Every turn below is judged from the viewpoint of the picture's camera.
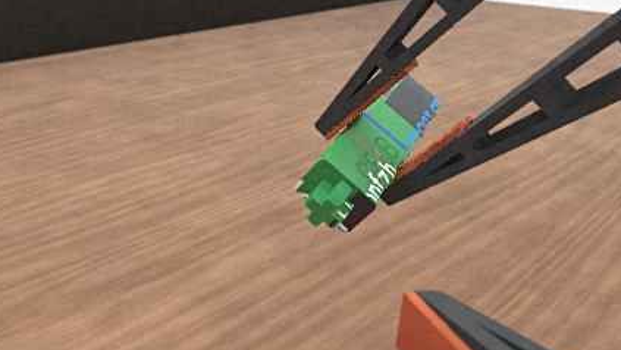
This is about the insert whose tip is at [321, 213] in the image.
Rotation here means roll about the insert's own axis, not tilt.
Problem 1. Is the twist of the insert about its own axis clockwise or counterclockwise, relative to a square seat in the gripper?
counterclockwise

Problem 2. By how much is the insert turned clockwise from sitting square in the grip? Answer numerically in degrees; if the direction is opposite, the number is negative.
-5

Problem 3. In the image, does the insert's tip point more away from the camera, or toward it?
toward
